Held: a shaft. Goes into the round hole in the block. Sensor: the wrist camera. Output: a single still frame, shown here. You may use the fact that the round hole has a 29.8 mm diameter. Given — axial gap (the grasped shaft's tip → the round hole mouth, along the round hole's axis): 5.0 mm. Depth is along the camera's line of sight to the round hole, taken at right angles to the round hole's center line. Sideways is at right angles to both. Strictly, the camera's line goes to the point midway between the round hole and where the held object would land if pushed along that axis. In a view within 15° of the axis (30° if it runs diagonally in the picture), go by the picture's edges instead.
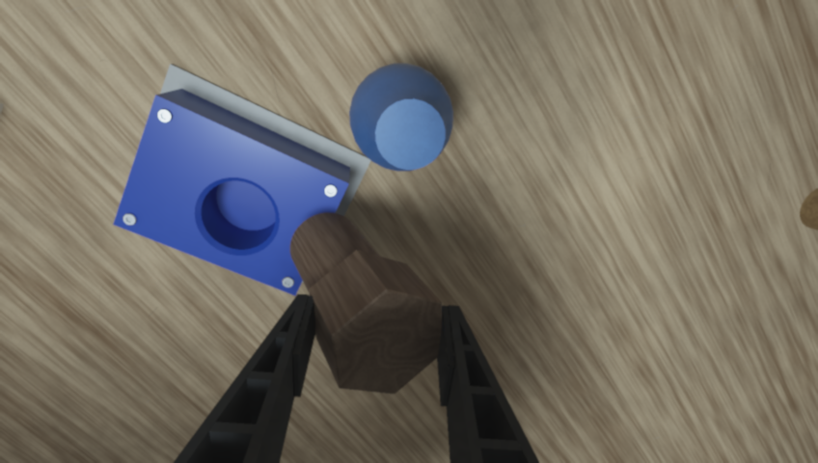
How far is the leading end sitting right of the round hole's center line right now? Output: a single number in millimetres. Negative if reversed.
36

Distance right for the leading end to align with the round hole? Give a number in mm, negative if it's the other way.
-36

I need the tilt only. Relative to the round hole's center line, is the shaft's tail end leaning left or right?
Right

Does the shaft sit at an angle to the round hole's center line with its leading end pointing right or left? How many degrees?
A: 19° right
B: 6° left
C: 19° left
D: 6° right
C
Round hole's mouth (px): [237, 217]
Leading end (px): [325, 245]
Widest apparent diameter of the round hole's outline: 76 px
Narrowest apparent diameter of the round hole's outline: 67 px
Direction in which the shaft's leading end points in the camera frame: [-0.40, -0.41, 0.82]
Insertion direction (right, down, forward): [-0.08, -0.37, 0.93]
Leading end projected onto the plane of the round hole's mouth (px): [325, 240]
